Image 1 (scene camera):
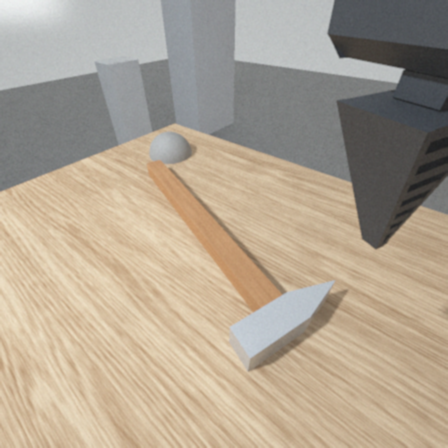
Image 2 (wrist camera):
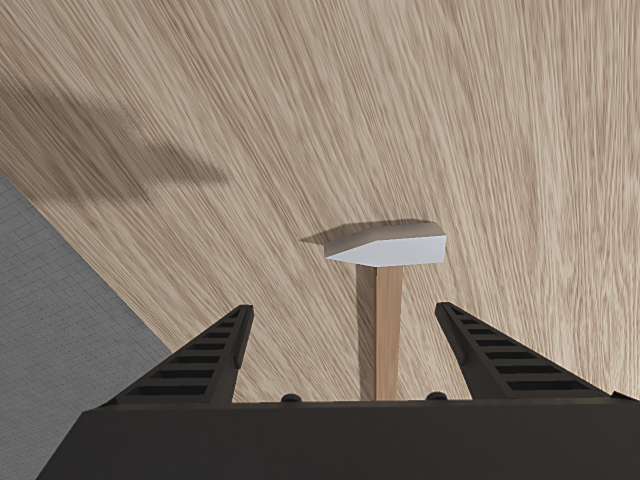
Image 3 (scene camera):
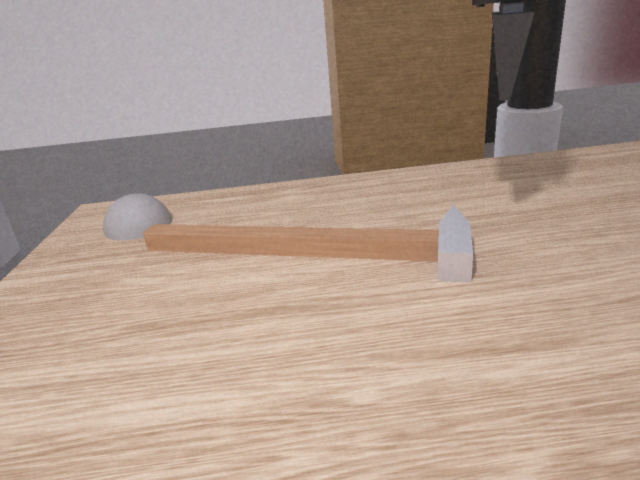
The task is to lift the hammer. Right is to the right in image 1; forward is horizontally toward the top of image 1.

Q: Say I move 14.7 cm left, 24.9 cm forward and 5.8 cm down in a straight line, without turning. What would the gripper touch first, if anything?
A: Nothing
